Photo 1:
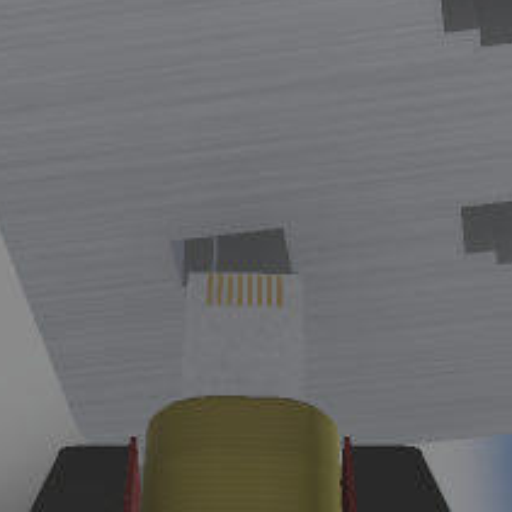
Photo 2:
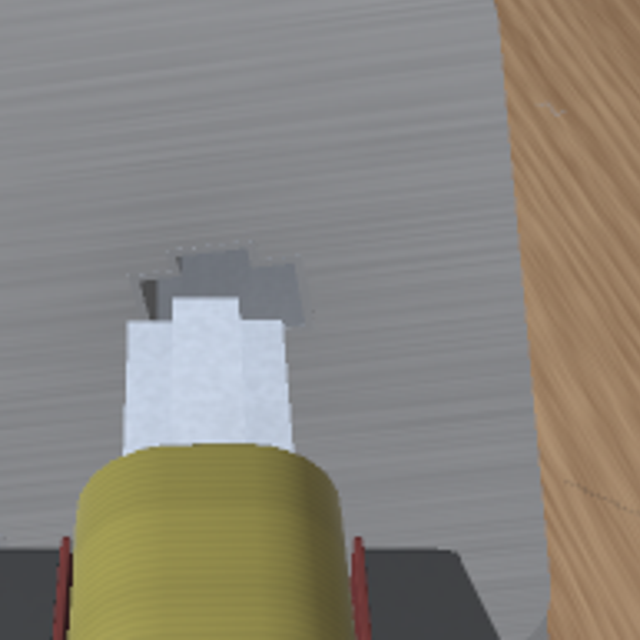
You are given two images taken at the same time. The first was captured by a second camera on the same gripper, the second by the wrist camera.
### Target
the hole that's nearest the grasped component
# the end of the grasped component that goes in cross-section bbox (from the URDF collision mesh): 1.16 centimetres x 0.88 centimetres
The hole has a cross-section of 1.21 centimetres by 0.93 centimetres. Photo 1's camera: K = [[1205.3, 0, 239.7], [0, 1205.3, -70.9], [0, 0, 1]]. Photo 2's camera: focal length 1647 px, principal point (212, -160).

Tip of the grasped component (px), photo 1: (245, 289)
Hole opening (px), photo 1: (231, 257)
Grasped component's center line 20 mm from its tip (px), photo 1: (241, 482)
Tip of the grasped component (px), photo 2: (205, 352)
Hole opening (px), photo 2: (223, 303)
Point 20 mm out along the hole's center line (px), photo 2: (225, 531)
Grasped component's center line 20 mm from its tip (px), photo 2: (210, 571)
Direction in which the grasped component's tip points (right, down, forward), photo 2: [-0.02, -0.43, 0.90]
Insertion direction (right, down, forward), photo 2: [0.00, -0.54, 0.84]
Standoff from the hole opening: 4.6 mm
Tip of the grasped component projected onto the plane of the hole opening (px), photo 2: (205, 305)
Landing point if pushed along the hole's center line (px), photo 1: (245, 255)

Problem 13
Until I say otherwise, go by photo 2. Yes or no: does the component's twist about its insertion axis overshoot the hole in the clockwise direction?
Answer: Yes

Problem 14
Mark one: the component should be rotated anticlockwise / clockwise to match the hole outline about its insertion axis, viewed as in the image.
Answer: anticlockwise

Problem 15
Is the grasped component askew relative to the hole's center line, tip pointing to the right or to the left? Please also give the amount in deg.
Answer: Left, 1°

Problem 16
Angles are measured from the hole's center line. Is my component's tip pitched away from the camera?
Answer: Yes.

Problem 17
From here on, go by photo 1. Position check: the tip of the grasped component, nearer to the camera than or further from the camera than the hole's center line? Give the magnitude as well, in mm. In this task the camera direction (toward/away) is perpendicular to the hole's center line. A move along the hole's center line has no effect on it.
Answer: Nearer, 0.3 mm
